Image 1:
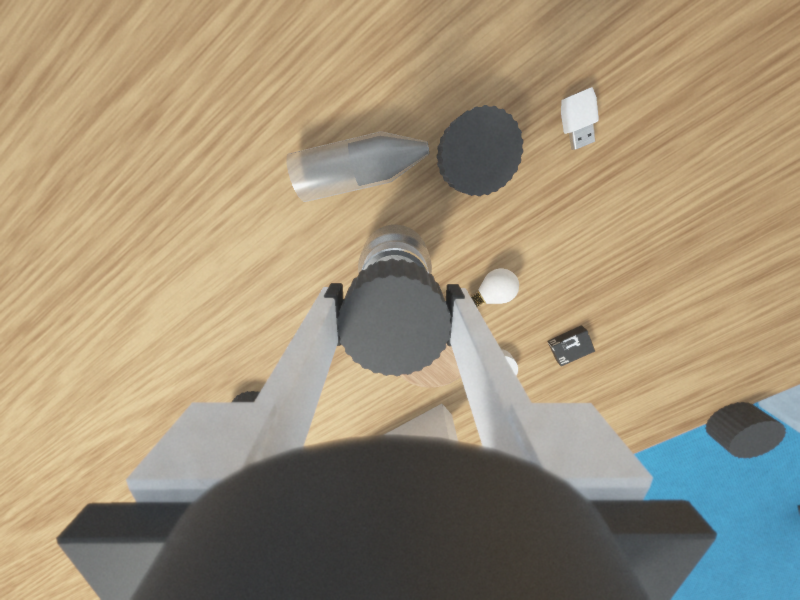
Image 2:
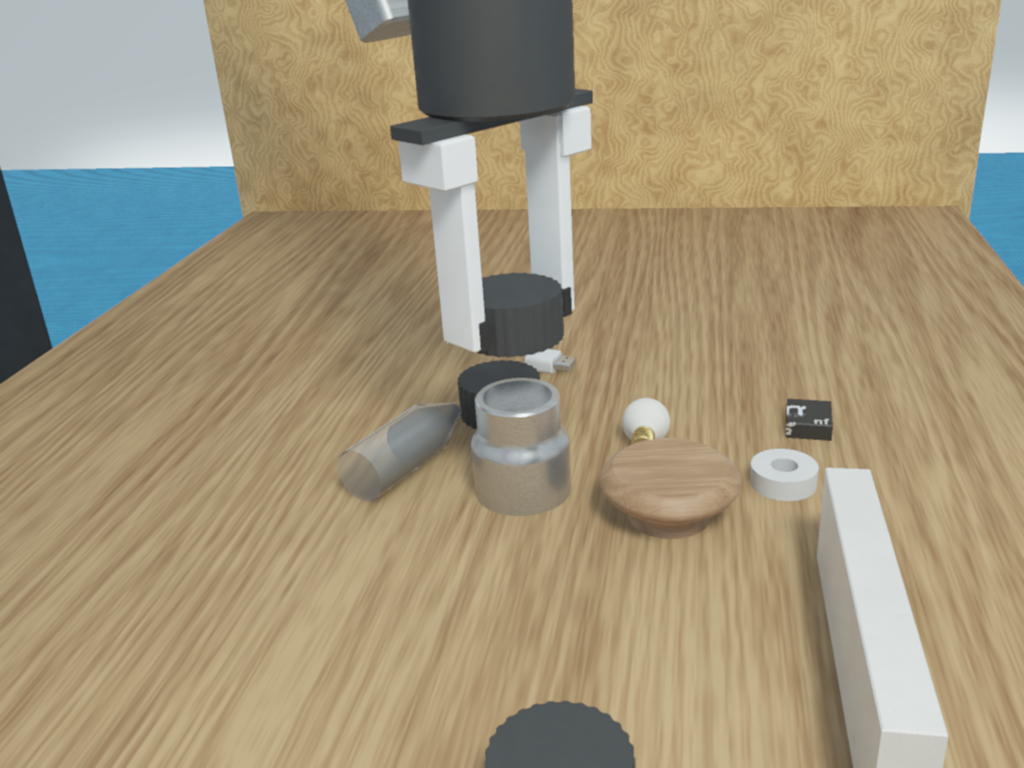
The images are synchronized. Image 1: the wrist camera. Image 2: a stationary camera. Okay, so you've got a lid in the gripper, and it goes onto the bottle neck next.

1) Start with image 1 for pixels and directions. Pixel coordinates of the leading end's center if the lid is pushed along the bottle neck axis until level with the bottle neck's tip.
[394, 283]
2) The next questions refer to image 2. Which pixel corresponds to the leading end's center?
[513, 336]
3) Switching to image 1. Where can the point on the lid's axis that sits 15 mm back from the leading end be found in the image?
[394, 320]
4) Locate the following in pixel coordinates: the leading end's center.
[394, 306]
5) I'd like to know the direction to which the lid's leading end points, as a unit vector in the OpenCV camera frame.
[-0.01, -0.40, 0.91]
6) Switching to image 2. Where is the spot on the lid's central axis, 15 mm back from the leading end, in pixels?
[511, 307]
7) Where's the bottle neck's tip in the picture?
[517, 395]
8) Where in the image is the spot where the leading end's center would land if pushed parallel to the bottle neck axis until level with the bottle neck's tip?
[517, 395]
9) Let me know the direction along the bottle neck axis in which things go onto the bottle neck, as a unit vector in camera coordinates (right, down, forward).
[0.06, 0.90, 0.43]
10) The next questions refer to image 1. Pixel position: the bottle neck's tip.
[394, 283]
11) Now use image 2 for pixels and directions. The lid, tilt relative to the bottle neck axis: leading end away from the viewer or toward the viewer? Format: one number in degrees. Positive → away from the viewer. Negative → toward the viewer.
0
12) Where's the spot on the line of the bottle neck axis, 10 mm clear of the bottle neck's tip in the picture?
[516, 377]
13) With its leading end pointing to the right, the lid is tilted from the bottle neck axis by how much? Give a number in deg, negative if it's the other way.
0
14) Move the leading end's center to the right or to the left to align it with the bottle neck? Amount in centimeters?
0.0 cm
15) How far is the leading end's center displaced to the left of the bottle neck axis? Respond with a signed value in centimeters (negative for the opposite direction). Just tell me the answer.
0.0
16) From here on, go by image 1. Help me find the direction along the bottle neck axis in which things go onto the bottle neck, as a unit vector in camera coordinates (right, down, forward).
[-0.01, -0.41, 0.91]
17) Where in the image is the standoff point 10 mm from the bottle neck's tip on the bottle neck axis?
[394, 289]
